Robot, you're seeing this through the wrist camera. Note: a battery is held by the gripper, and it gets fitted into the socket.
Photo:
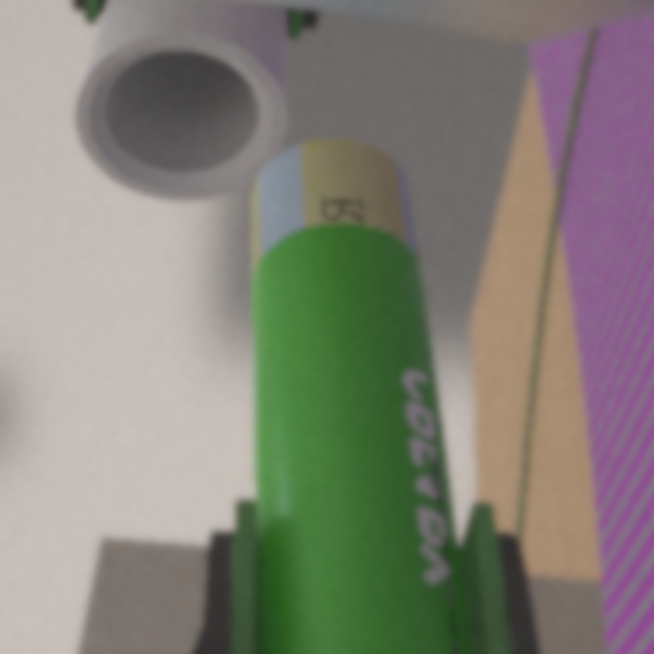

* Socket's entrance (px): (180, 121)
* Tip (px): (330, 196)
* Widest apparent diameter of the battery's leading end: 156 px
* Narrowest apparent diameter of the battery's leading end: 112 px
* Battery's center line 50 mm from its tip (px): (359, 585)
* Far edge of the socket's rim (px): (181, 180)
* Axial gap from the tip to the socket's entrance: 12.5 mm
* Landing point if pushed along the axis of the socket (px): (327, 136)
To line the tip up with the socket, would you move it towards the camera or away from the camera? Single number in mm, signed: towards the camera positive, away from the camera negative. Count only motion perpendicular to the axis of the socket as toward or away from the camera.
+1.5
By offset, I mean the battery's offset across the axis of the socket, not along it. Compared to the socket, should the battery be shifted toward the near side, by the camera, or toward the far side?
Toward the near side, 1.5 mm.
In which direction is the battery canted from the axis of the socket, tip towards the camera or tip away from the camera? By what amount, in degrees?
Towards, 3.2 degrees
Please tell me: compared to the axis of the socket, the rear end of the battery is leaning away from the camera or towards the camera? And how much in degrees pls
Away, 3.2 degrees
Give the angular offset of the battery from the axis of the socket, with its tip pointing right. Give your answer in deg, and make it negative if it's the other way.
-1.7
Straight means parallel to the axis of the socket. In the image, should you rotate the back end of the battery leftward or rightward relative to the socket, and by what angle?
Leftward, 1.7°
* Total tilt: 3.6 degrees
